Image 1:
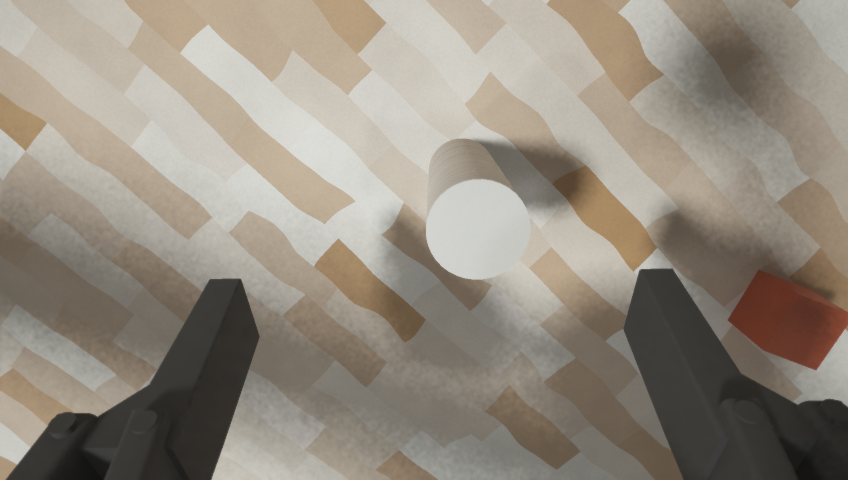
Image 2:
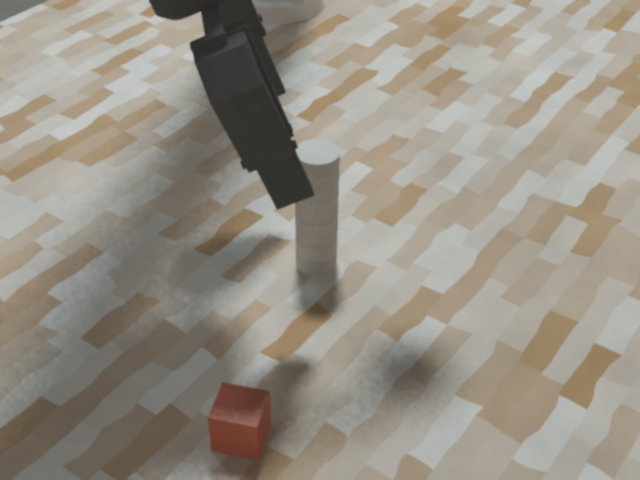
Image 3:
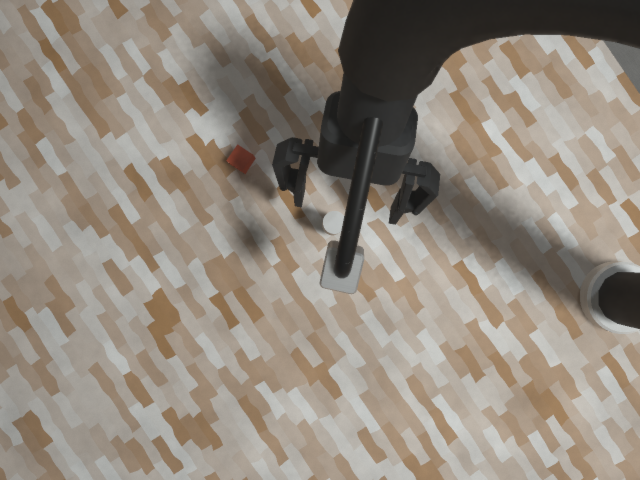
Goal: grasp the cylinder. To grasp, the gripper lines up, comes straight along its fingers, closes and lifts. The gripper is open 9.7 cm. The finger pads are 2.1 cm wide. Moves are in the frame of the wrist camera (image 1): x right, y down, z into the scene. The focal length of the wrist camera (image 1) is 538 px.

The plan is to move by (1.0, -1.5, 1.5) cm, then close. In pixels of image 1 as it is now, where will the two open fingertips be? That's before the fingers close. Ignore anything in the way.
(303, 248) and (645, 240)

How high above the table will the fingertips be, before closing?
6.4 cm

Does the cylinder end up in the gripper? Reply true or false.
true

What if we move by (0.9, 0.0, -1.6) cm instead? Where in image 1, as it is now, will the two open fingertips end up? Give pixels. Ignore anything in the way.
(268, 318) and (697, 309)

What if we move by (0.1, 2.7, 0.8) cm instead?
(263, 404) and (621, 397)

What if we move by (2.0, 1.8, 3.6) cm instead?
(346, 351) and (649, 345)

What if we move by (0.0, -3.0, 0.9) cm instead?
(261, 194) and (618, 184)

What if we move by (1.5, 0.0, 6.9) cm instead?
(347, 286) and (600, 280)

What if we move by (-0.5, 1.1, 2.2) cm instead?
(256, 336) and (583, 329)

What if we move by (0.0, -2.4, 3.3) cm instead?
(284, 220) and (590, 212)

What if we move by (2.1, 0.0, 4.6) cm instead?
(355, 292) and (641, 285)
